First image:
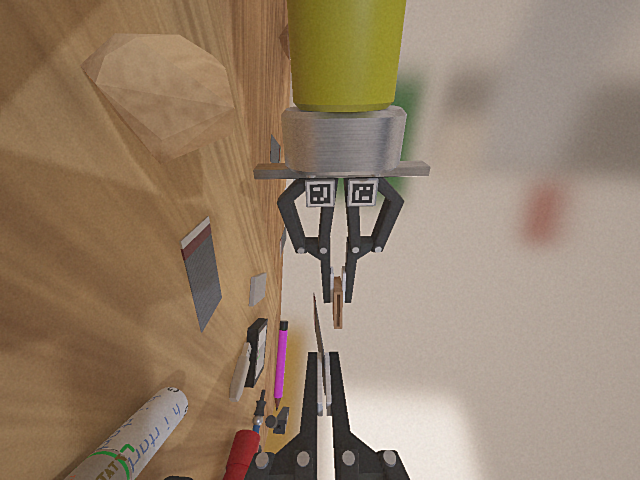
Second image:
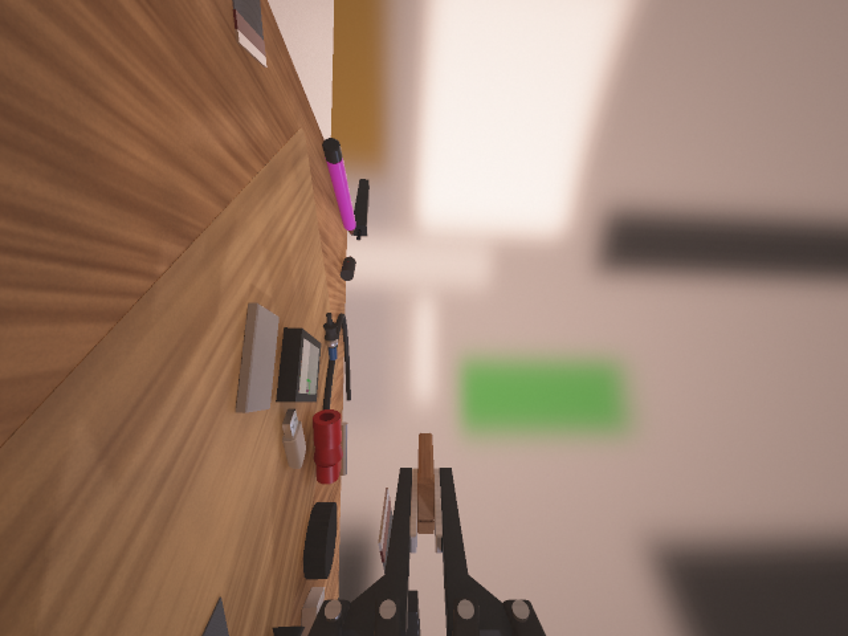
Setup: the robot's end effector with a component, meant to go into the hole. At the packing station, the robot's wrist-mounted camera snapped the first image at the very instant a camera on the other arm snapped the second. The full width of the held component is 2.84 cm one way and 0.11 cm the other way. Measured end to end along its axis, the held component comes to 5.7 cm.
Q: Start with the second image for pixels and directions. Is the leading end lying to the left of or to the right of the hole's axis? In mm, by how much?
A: 18.4 mm left
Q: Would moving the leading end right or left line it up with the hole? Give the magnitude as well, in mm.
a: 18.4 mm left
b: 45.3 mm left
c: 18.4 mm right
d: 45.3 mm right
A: c
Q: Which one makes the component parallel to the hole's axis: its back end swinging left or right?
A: left
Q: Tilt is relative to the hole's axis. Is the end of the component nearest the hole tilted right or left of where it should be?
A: left
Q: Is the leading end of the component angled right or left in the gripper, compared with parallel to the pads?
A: left
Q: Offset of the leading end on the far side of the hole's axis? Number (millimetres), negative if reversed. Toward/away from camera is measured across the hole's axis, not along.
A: -3.4
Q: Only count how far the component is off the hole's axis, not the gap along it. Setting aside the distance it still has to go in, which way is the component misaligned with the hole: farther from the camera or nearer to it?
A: Nearer
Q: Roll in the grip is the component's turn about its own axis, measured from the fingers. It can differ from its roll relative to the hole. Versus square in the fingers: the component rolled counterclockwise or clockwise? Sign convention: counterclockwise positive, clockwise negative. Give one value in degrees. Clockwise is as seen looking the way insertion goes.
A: 0
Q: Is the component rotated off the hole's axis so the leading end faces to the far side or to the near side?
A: near side
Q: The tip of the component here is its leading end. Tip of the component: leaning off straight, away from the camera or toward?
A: Toward
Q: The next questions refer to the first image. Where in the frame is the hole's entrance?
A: [338, 311]
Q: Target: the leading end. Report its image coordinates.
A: [314, 307]
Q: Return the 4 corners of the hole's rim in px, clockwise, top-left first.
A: [336, 294], [340, 294], [339, 326], [336, 326]
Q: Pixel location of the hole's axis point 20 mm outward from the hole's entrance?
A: [340, 330]
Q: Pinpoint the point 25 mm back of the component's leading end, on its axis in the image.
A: [318, 333]
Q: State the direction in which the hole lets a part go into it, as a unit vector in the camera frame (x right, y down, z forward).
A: [-0.01, -0.38, 0.93]
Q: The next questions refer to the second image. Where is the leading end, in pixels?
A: [383, 512]
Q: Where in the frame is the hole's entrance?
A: [425, 501]
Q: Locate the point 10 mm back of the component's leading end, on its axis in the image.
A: [386, 530]
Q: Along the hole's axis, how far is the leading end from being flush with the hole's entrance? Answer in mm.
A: 1.5 mm
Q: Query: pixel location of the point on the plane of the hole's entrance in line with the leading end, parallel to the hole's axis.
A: [383, 509]
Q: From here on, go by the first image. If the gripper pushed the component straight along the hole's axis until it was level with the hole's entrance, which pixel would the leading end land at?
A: [314, 306]
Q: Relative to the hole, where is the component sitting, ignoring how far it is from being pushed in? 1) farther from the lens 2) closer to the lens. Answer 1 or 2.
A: 2
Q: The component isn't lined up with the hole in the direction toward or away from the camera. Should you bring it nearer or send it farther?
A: Farther
